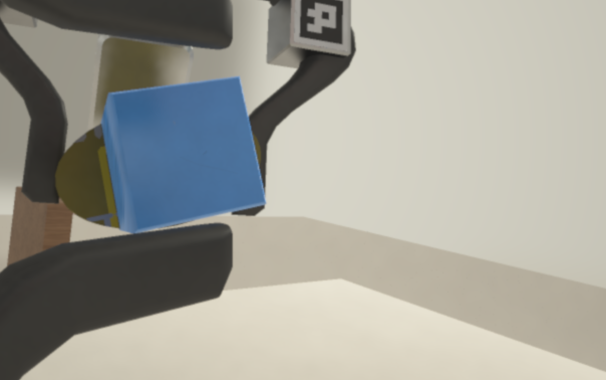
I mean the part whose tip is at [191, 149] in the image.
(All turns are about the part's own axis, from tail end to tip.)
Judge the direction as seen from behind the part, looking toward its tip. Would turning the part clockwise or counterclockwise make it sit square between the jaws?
Counterclockwise
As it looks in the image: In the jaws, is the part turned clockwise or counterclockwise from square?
Counterclockwise
